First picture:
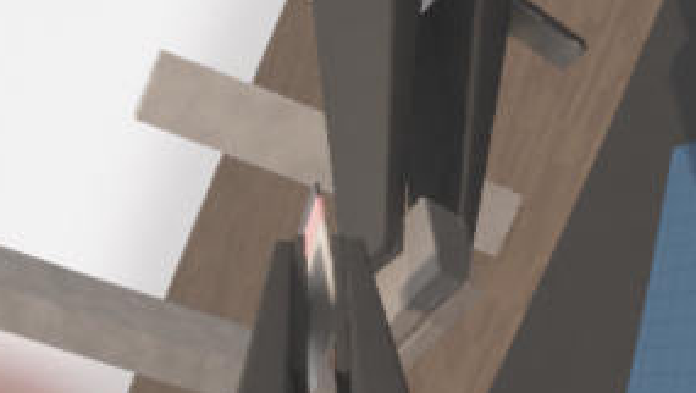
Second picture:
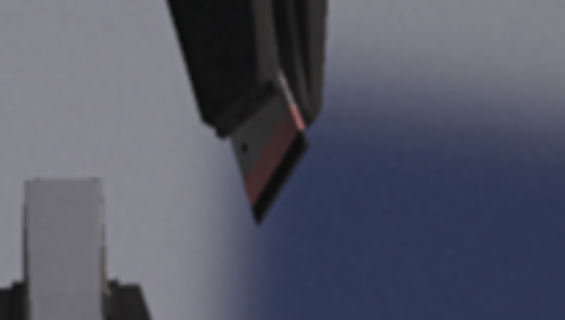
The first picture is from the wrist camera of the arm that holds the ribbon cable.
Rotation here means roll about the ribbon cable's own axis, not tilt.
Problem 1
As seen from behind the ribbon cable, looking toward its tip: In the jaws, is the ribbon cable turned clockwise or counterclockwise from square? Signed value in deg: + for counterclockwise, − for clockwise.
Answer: -15

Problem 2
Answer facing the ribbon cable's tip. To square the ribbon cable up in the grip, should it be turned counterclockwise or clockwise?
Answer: Clockwise

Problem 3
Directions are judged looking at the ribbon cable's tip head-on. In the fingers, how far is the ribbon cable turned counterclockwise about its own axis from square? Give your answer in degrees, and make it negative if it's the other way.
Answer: 15

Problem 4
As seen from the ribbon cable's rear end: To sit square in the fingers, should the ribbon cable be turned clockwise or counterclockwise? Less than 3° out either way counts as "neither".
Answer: Counterclockwise
